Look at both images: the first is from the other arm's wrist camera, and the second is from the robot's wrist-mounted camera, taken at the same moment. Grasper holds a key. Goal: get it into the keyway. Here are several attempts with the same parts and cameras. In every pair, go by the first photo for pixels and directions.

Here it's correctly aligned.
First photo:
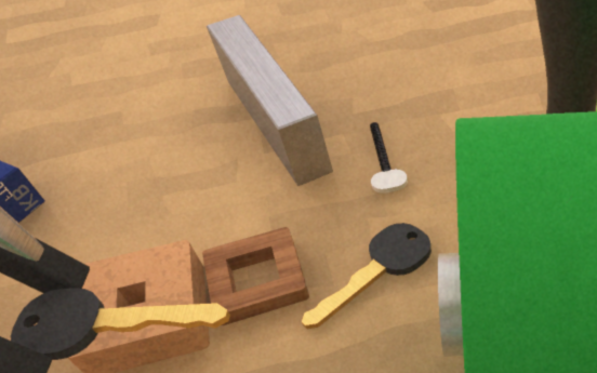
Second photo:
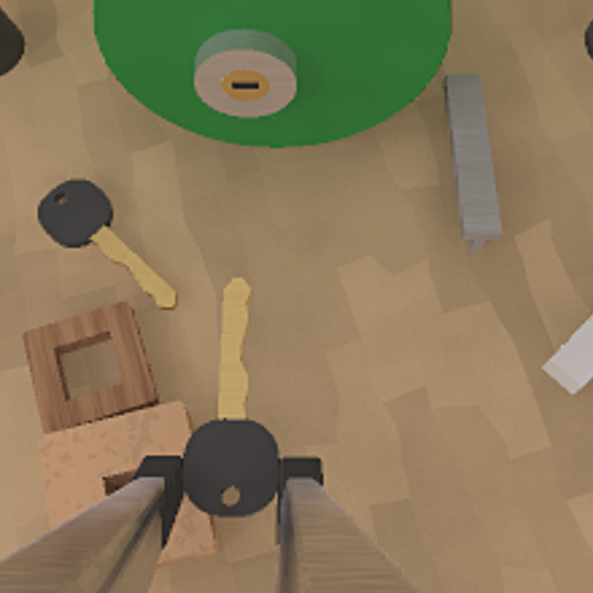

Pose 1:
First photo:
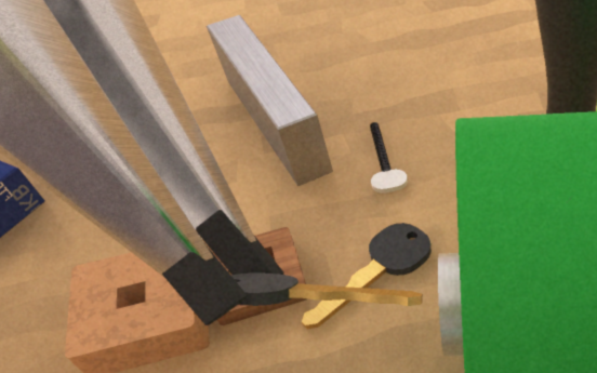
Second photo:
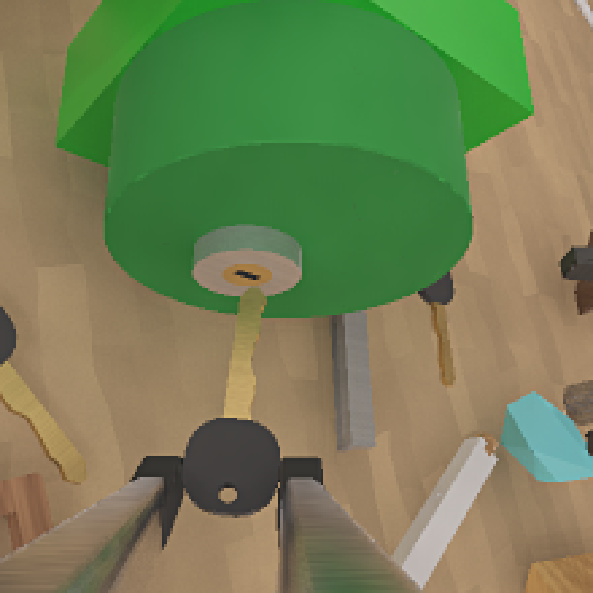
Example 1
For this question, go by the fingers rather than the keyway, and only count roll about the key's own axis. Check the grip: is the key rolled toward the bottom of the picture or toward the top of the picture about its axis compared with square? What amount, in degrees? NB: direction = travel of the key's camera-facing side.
down, 2.1 degrees
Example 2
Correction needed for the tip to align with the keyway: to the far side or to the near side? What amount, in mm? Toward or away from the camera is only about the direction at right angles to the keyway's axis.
far side, 2.6 mm
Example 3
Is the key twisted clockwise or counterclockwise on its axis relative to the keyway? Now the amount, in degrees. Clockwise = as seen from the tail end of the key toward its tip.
counterclockwise, 38.0 degrees
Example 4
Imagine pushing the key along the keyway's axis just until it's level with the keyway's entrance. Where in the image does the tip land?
[441, 298]

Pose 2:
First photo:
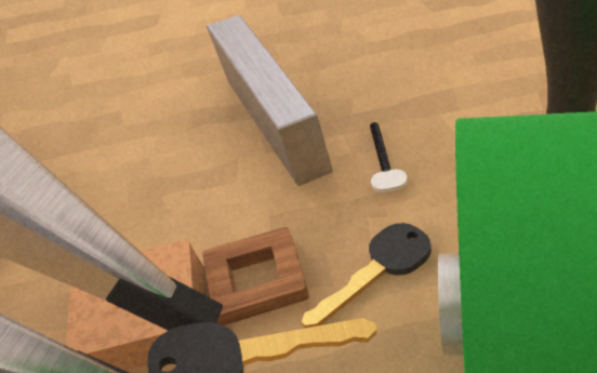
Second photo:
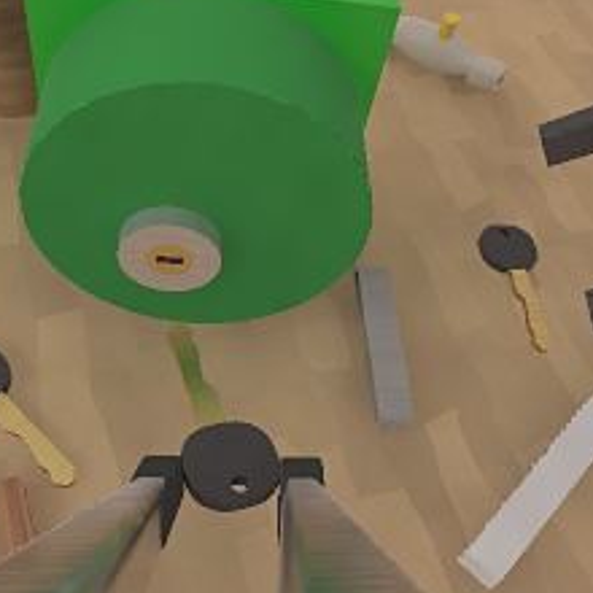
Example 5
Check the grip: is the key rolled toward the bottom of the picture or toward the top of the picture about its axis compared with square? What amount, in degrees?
down, 9.2 degrees
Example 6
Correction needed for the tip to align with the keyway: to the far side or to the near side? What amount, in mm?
near side, 2.1 mm
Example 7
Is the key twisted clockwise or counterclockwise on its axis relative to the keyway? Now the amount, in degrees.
clockwise, 1.7 degrees
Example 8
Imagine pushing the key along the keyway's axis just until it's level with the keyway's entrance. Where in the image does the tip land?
[443, 325]
